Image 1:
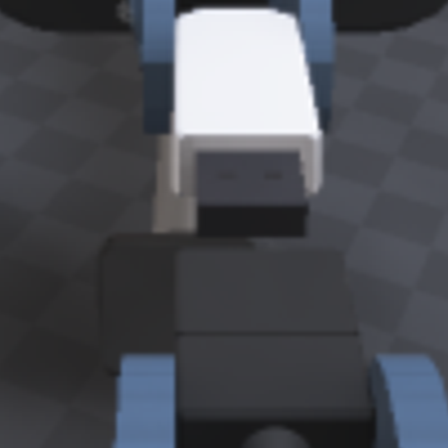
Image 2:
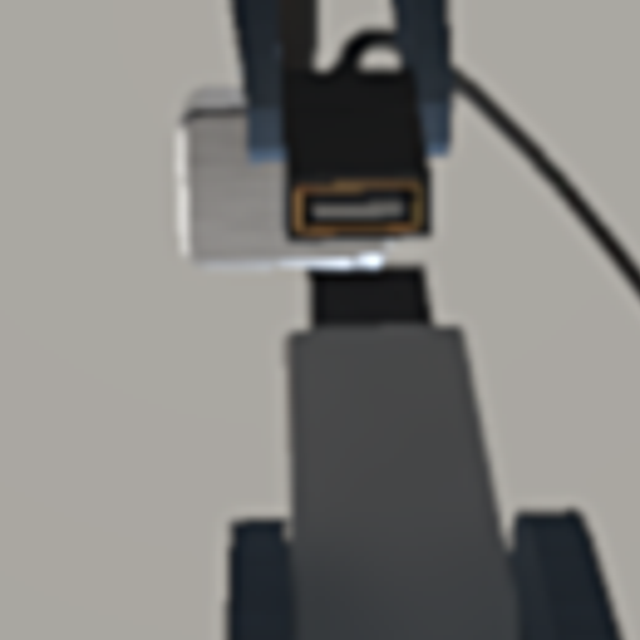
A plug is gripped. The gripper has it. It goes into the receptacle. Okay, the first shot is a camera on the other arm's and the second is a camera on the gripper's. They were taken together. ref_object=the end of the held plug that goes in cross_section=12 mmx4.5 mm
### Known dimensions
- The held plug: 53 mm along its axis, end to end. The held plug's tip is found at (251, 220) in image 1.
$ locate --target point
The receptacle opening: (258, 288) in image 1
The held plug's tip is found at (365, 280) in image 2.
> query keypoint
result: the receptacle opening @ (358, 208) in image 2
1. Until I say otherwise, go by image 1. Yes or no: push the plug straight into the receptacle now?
Yes. It's lined up and straight, so slide it straight in.
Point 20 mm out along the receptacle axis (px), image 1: (248, 186)
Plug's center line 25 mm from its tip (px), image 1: (242, 114)
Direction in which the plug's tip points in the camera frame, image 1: [0.00, 0.31, -0.95]
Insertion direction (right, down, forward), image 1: [0.00, 0.31, -0.95]
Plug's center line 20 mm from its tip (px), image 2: (380, 419)
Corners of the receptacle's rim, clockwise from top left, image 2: (299, 189), (417, 186), (416, 226), (300, 230)
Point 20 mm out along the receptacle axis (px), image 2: (370, 327)
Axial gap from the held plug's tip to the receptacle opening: 0.013 m
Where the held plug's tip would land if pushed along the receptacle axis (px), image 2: (358, 208)
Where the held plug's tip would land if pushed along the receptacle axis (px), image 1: (258, 289)
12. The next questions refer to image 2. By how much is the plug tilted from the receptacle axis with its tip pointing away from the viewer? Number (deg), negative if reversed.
0
